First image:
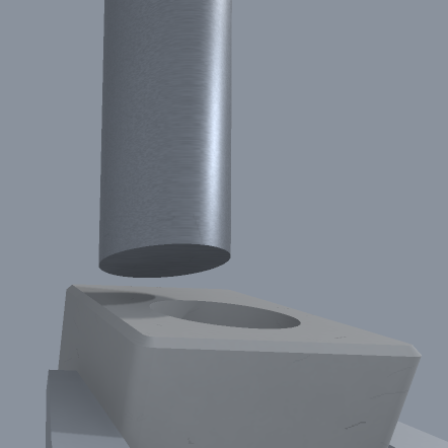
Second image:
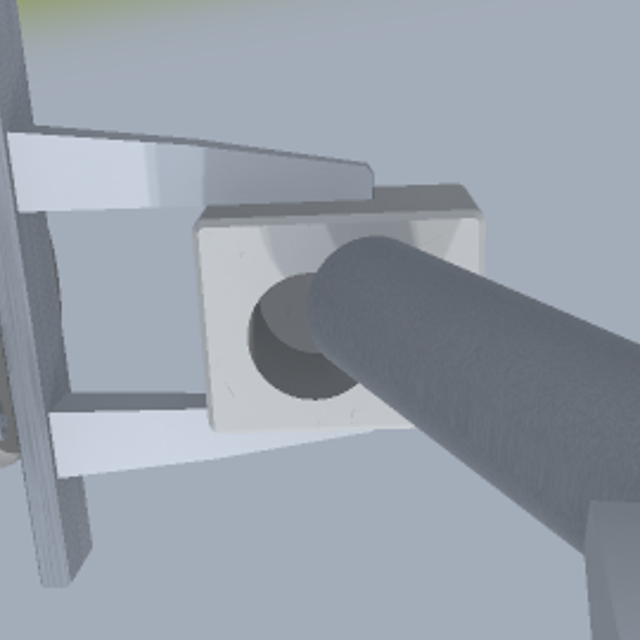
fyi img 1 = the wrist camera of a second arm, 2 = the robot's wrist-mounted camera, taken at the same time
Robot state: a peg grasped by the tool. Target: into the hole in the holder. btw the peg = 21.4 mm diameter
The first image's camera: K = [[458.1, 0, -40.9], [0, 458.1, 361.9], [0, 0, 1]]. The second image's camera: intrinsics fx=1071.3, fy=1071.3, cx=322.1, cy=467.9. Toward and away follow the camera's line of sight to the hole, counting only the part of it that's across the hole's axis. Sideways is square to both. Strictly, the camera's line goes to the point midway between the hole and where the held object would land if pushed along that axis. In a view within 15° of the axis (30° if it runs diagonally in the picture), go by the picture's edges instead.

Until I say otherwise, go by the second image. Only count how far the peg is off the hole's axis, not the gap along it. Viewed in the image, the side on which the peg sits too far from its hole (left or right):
Right
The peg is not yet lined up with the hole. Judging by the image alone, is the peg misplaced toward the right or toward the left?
Toward the right
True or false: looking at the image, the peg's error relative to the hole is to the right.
True
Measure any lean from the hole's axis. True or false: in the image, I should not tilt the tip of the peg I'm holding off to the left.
True
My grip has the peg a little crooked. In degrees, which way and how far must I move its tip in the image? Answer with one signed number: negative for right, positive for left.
-22°
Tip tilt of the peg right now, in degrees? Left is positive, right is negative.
+22°
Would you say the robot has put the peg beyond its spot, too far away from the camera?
No
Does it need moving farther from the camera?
Yes.
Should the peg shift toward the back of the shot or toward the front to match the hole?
Toward the back
